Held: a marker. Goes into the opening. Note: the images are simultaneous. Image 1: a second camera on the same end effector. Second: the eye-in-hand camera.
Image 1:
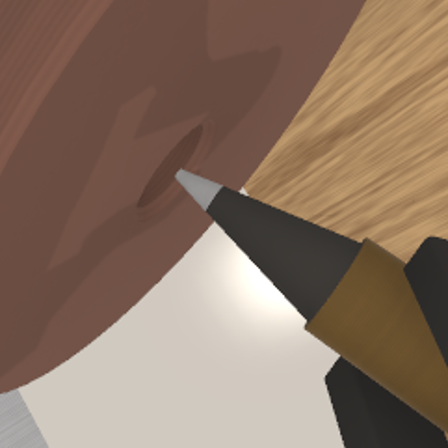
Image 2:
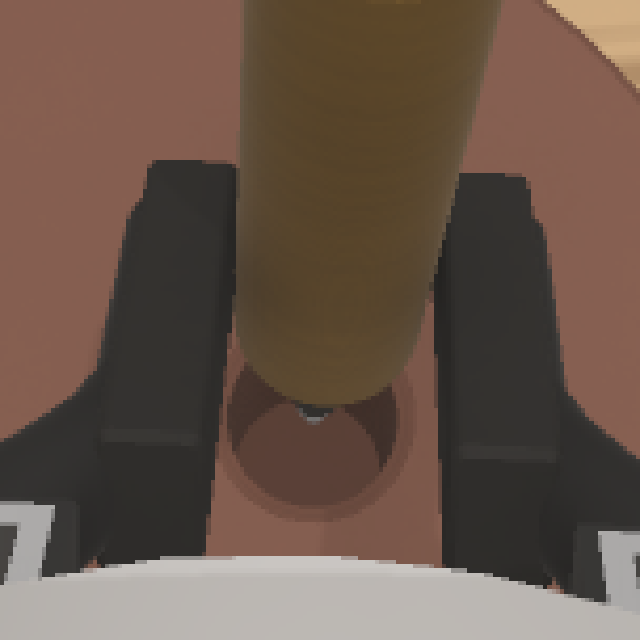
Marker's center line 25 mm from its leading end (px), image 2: (328, 300)
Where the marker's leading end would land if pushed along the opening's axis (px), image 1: (176, 172)
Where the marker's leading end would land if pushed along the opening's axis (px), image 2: (312, 415)
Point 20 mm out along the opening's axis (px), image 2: (318, 358)
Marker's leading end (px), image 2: (312, 414)
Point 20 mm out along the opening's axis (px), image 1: (309, 274)
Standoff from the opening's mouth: 0 mm
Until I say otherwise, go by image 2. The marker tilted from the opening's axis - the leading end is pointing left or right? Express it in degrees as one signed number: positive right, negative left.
-1
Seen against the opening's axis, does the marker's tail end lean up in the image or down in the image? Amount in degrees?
Up, 7°
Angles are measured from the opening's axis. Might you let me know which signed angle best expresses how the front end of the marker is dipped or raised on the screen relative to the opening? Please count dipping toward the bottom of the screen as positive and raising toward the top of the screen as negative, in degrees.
+7°
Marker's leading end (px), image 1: (177, 173)
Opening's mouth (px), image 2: (312, 414)
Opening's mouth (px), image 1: (176, 171)
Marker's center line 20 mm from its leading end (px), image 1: (316, 269)
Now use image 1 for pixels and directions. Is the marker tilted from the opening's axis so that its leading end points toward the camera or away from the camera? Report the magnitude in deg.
Toward, 6°
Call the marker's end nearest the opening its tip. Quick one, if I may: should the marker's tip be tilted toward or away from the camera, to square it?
Away
